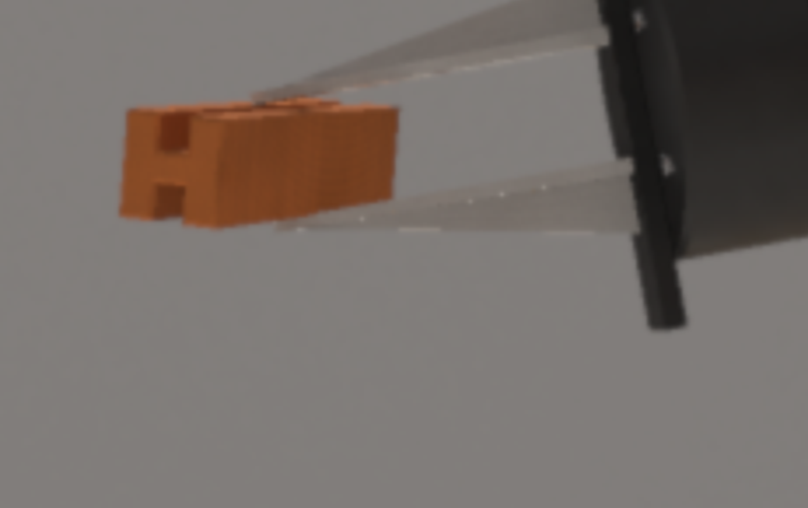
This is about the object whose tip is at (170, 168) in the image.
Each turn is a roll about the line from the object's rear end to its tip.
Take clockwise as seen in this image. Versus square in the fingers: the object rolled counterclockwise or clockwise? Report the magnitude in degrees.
16° clockwise
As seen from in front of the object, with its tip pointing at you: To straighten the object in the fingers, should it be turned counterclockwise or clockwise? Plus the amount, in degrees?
16° counterclockwise
